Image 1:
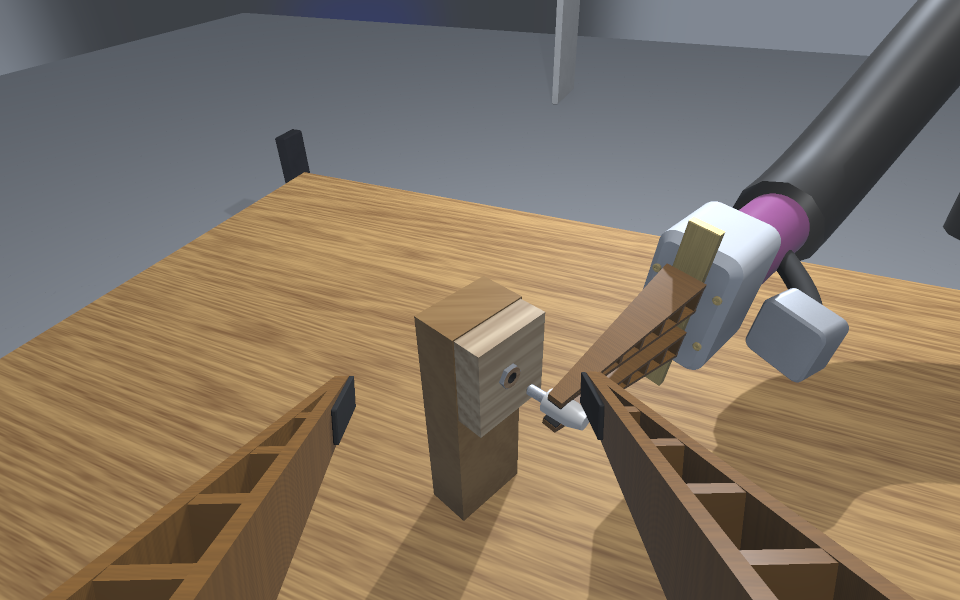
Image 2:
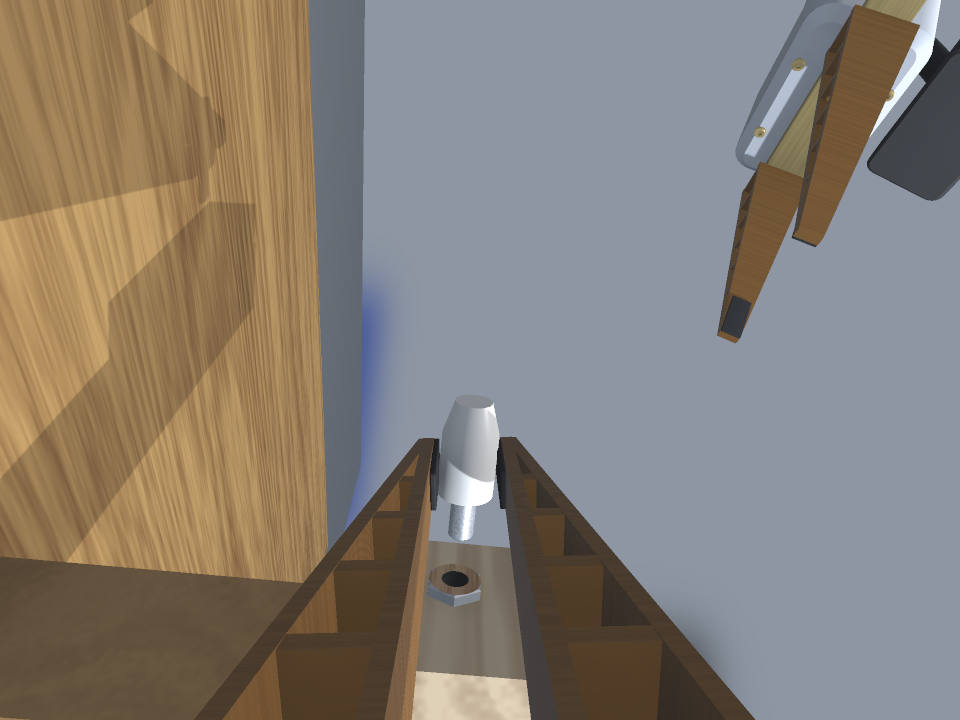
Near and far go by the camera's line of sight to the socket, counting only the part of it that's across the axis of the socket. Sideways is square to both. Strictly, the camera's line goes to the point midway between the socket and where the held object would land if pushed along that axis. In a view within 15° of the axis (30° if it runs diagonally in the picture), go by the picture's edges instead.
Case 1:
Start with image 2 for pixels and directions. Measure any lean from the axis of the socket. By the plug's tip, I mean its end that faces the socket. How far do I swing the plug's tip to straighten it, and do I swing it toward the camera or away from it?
3°, toward the camera
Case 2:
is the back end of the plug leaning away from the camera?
no
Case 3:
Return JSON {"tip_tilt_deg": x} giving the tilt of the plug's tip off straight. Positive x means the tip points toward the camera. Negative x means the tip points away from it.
{"tip_tilt_deg": -3}
